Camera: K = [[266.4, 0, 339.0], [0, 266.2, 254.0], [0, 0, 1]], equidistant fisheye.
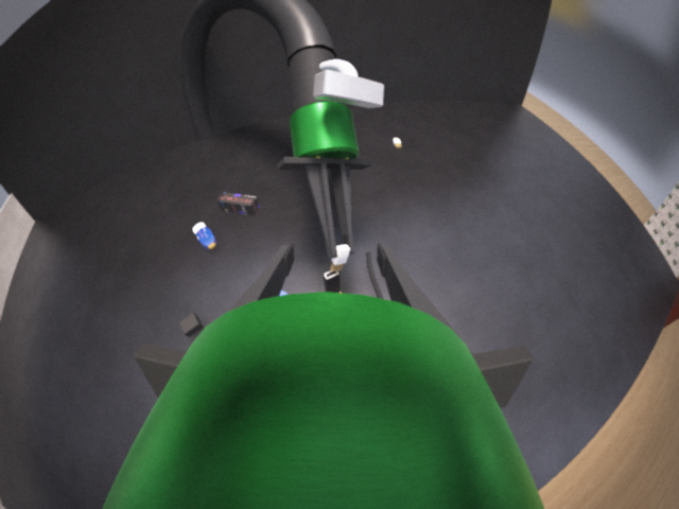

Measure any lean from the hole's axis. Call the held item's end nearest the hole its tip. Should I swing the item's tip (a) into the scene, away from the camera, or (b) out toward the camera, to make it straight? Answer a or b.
a
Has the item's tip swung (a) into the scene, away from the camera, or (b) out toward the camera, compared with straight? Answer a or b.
b
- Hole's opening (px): (331, 273)
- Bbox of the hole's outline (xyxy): [325, 269, 337, 277]
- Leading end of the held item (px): (335, 269)
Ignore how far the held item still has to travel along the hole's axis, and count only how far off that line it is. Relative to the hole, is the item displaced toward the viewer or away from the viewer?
Away from the viewer
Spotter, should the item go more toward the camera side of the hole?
Yes
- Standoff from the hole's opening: 4 mm
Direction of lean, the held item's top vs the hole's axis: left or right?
Right
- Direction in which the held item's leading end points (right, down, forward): [-0.25, 0.74, 0.62]
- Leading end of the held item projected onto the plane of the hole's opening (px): (335, 271)
